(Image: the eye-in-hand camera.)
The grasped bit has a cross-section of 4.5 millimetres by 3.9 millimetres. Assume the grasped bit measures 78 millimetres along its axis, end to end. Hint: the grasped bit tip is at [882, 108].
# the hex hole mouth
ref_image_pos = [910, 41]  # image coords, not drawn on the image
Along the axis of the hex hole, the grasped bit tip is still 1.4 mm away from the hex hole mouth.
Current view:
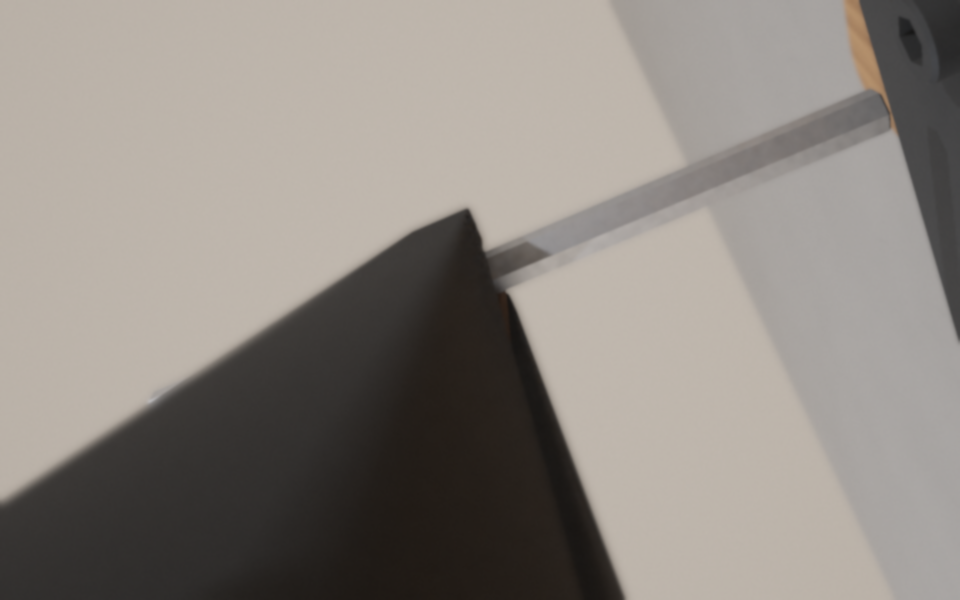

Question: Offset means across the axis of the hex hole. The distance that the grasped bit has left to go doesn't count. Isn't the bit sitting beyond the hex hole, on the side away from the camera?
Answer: Yes

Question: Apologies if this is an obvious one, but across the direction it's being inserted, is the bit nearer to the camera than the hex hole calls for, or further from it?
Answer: further

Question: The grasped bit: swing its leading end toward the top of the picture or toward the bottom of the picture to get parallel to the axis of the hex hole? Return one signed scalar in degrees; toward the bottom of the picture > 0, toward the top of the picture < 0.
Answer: 0.0

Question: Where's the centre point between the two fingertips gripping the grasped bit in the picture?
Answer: [464, 266]

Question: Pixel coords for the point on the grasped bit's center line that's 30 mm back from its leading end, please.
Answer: [584, 233]

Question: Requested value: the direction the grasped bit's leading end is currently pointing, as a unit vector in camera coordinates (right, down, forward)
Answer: [0.91, -0.38, -0.15]

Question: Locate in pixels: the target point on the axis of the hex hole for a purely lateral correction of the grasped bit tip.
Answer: [893, 48]

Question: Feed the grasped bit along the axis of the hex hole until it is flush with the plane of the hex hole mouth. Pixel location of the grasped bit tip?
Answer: [897, 102]

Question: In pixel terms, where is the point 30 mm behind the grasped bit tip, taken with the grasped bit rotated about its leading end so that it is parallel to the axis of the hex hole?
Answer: [584, 233]
